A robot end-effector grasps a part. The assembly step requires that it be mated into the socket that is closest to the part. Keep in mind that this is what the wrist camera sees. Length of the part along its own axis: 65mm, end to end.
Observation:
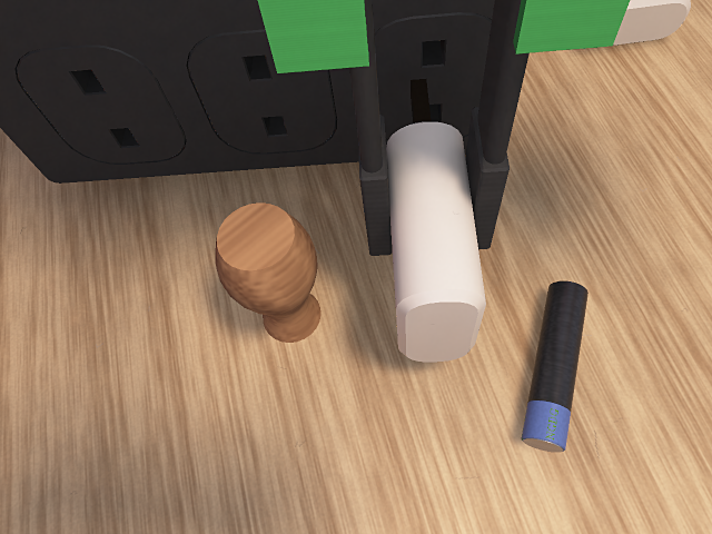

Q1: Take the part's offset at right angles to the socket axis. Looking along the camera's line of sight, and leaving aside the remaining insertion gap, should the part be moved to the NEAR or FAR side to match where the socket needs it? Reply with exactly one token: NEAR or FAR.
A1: NEAR
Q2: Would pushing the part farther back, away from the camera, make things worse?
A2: Yes
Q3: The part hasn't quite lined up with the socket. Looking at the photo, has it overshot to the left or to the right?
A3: It has overshot to the left.
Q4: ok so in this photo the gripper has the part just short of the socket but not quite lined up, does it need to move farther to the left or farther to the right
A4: farther to the right
